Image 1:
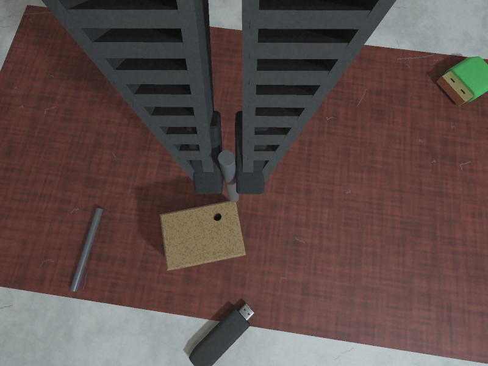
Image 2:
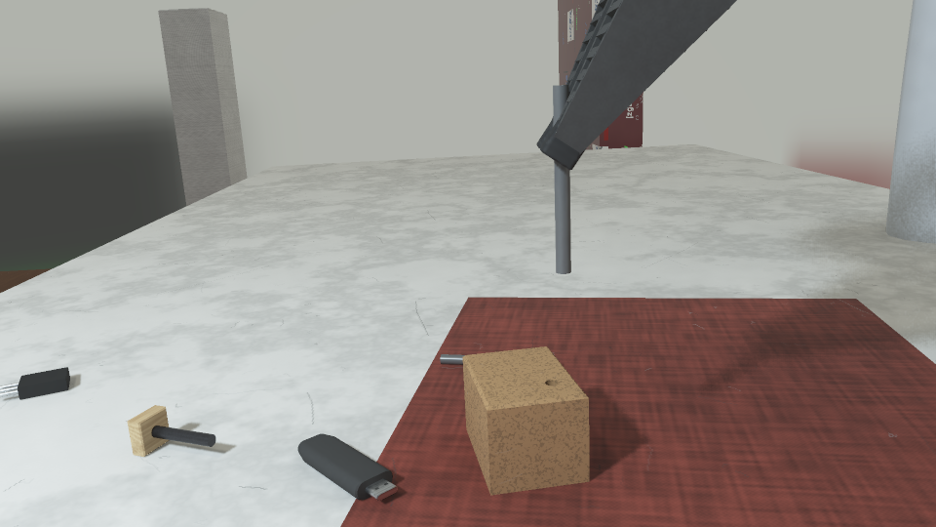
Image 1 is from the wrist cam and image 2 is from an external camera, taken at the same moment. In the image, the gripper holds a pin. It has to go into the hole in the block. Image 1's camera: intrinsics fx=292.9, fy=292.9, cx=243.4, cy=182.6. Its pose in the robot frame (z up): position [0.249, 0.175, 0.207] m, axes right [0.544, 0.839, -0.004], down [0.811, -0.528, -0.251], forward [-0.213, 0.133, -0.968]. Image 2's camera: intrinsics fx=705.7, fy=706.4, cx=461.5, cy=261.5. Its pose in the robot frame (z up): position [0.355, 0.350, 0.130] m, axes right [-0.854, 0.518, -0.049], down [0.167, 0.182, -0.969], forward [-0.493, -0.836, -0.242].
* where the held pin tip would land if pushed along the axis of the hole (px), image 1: [236, 211]
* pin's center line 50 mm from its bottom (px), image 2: [561, 105]
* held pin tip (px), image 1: [233, 197]
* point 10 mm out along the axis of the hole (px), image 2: [551, 354]
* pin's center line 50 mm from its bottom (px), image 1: [227, 164]
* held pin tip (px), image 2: [563, 272]
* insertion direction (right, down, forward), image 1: [0.00, 0.25, 0.97]
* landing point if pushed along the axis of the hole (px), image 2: [565, 397]
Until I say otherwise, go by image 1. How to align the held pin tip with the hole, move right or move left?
left
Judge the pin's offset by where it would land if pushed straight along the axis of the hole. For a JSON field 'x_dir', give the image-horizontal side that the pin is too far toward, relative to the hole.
right
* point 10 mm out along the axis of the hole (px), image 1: [215, 214]
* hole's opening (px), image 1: [217, 216]
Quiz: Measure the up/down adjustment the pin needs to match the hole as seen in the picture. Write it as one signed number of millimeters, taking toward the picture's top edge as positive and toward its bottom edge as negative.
-3 mm
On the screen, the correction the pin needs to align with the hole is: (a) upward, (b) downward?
(b) downward
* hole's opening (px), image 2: [552, 382]
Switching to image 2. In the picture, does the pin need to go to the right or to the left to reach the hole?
It needs to go to the left.
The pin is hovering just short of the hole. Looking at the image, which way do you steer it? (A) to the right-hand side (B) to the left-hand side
B
